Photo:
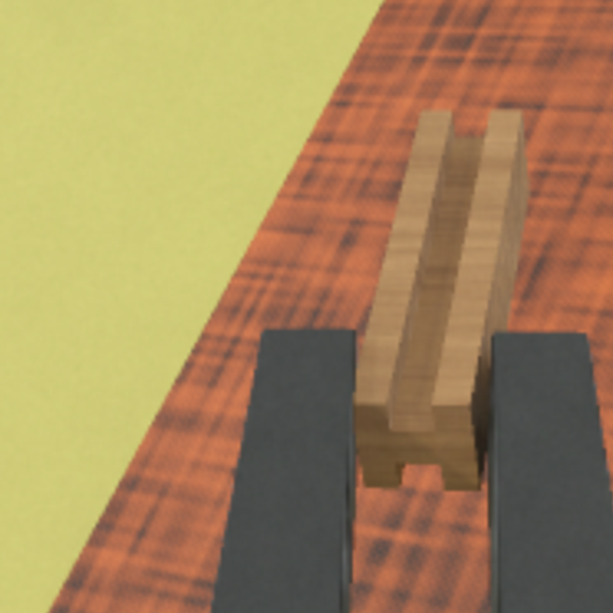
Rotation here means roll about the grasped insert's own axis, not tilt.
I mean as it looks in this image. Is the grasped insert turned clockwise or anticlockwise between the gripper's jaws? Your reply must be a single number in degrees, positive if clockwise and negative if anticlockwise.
-7.0

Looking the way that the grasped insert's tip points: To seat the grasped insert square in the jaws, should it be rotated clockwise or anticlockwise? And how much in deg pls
Clockwise, 7.0 degrees

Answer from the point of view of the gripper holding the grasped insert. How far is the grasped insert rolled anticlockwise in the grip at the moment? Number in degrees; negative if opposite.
7.0
